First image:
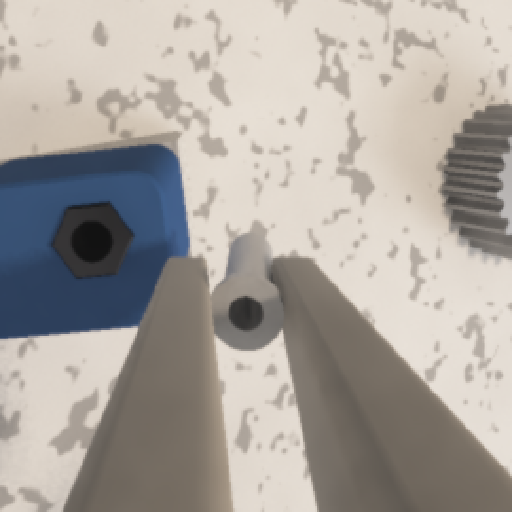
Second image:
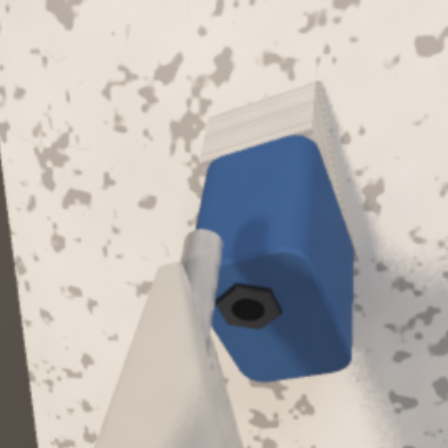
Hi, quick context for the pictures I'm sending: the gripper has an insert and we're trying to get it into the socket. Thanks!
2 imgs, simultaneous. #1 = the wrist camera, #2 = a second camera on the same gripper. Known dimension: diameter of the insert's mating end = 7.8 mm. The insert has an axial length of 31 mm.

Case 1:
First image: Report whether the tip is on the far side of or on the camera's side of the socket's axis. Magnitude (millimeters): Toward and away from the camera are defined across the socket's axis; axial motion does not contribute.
Camera's side, 10.3 mm
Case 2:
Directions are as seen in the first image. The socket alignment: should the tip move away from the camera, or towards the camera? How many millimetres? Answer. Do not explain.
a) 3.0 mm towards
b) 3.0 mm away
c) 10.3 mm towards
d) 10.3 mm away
d
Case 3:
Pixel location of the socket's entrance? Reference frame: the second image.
[248, 310]
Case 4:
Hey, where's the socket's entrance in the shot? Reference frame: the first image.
[91, 241]
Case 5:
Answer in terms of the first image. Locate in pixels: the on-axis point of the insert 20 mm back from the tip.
[248, 289]
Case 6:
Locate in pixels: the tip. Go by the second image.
[203, 243]
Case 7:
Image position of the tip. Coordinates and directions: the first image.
[251, 254]
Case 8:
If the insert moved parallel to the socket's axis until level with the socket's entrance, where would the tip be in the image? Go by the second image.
[209, 213]
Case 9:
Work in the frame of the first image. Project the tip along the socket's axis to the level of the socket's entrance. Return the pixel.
[250, 241]
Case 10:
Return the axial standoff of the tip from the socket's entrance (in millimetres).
8.8 mm
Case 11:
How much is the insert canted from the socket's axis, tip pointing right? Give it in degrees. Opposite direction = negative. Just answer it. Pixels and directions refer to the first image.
2
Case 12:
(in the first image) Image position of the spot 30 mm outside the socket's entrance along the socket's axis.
[55, 291]
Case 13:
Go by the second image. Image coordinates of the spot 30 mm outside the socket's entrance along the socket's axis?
[234, 416]
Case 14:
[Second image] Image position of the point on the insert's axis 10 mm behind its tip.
[197, 282]
